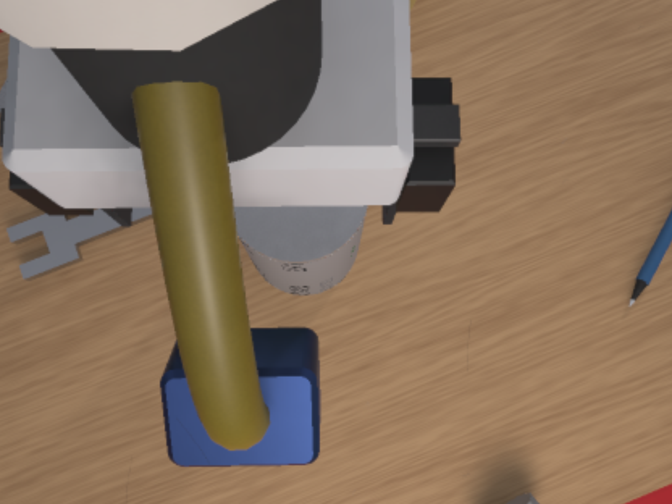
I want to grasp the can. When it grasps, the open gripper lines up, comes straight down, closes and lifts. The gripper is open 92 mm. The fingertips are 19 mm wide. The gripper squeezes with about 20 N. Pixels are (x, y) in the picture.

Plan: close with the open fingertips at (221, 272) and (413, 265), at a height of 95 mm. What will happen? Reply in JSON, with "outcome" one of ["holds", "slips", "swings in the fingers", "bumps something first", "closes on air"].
{"outcome": "slips"}
